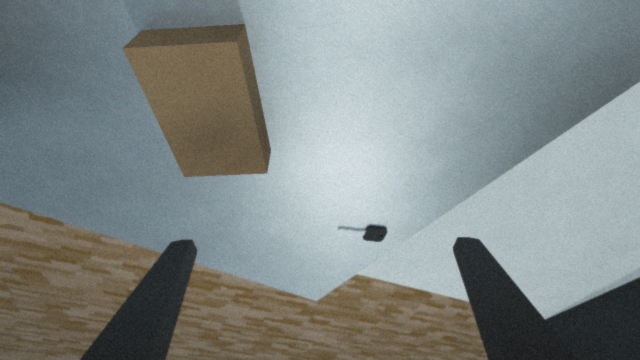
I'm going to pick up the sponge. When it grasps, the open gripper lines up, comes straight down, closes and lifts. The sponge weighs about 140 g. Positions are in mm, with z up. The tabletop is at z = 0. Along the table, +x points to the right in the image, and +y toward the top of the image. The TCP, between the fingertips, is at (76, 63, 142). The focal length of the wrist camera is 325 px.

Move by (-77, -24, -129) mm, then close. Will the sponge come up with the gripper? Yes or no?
Yes
